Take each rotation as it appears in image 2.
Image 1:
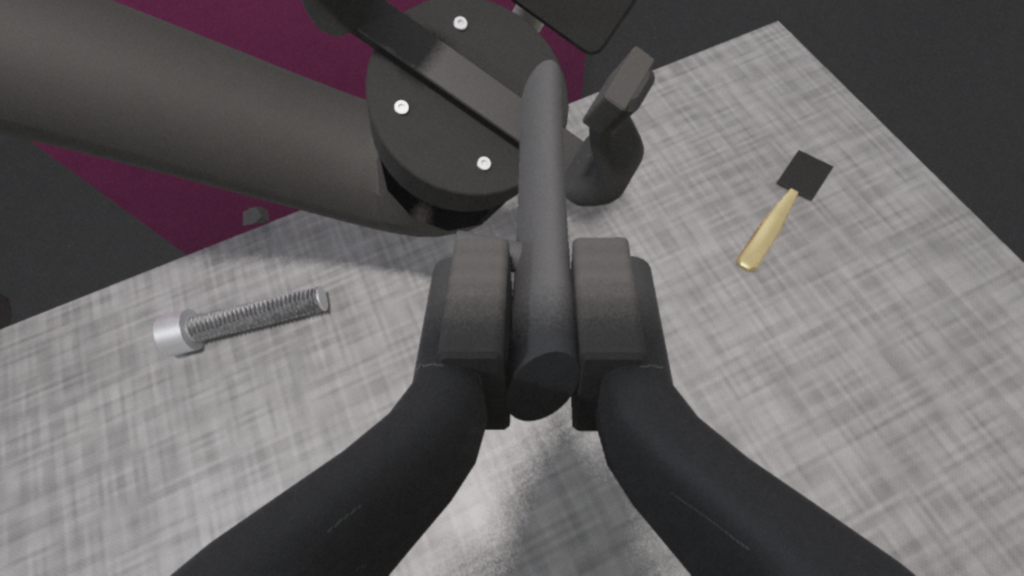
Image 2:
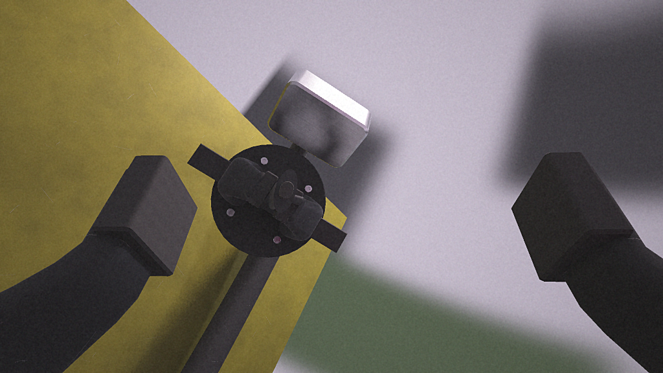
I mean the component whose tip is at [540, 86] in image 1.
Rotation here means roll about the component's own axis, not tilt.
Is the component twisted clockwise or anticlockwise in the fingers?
Anticlockwise

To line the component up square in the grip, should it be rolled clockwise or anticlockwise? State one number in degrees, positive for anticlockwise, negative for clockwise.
-15
